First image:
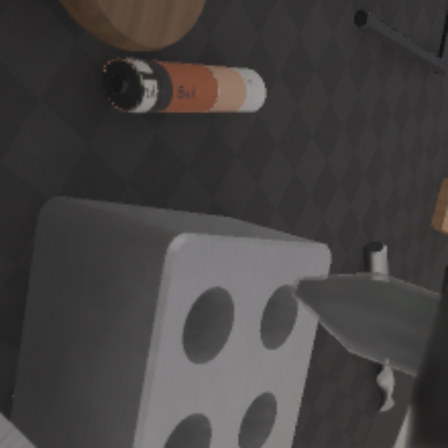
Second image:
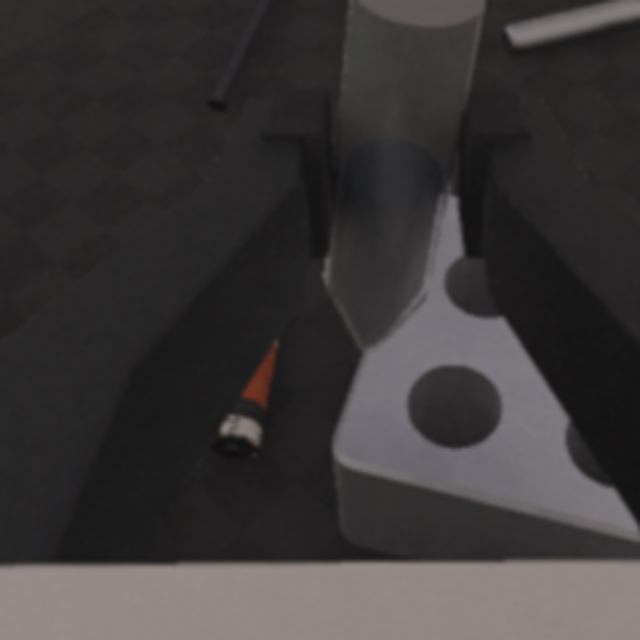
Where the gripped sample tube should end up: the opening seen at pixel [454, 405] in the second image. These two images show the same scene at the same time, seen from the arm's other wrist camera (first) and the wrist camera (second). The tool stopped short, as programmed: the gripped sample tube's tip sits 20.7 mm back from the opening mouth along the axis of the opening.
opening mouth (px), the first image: (209, 325)
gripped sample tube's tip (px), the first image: (296, 286)
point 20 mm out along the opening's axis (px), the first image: (290, 351)
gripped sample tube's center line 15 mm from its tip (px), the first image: (365, 312)
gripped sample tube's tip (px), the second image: (369, 342)
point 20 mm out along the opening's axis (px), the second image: (459, 341)
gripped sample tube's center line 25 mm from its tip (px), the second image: (384, 232)
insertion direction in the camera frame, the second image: [0.00, 0.71, 0.70]
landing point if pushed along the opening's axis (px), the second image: (371, 408)
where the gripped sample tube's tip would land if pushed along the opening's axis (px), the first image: (208, 260)

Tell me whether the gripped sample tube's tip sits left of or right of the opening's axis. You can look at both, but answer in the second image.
left

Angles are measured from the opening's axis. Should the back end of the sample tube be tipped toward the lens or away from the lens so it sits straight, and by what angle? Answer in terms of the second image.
Toward the lens, 6°

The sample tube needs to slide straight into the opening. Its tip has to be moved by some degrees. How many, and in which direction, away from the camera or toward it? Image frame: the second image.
6 degrees, away from the camera.
